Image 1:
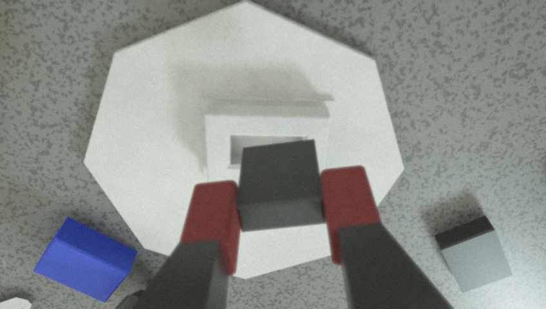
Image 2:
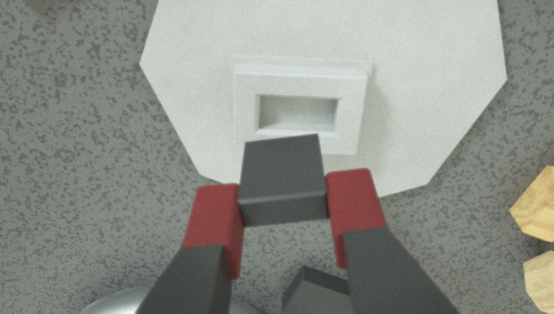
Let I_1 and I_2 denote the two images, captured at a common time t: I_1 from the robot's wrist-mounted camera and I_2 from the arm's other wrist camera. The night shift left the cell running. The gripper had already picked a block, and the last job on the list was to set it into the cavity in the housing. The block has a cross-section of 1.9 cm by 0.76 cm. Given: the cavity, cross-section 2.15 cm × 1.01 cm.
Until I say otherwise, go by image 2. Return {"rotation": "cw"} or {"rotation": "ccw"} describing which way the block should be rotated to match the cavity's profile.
{"rotation": "cw"}
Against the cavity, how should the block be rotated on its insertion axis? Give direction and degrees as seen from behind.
Clockwise 10.0°
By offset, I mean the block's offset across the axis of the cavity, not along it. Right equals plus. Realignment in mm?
4 mm
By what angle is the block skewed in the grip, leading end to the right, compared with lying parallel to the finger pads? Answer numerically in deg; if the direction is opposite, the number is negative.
0.0
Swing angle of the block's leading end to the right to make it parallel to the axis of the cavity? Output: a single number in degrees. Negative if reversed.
1.2
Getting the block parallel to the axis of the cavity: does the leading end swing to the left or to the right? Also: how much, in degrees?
right, 1.2 deg
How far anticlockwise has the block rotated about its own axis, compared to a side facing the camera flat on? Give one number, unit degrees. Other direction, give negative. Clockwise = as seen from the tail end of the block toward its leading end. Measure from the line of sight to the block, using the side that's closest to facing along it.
7.0
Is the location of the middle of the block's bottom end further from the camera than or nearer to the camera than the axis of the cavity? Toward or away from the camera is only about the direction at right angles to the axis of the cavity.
further
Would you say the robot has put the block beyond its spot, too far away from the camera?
Yes
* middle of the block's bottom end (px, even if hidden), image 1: [280, 154]
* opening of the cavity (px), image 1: [266, 152]
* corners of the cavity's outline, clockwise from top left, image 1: [229, 136], [304, 138], [301, 167], [229, 166]
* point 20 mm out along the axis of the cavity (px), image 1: [266, 193]
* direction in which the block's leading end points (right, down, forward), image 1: [0.01, -0.51, 0.86]
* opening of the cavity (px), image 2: [297, 116]
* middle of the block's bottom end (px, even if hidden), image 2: [283, 148]
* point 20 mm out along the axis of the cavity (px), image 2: [299, 153]
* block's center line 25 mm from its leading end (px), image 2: [284, 208]
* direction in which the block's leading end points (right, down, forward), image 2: [0.01, -0.51, 0.86]
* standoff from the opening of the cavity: 9 mm
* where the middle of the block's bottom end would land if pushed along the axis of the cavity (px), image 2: [283, 132]
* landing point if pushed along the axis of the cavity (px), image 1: [279, 137]
